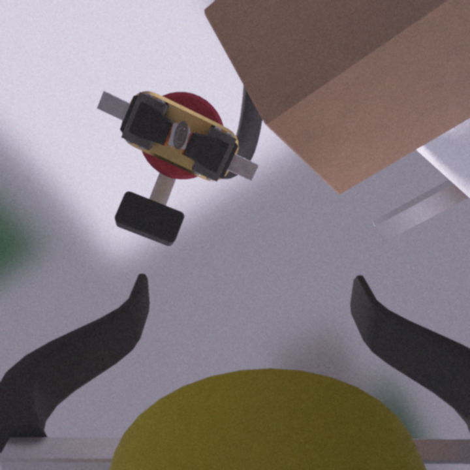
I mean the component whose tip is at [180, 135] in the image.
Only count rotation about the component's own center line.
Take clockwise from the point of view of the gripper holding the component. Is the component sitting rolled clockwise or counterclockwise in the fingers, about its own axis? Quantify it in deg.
clockwise, 9°
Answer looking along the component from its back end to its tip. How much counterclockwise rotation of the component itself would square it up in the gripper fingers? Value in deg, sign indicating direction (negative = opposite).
9
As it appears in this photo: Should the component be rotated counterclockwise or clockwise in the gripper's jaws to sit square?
clockwise
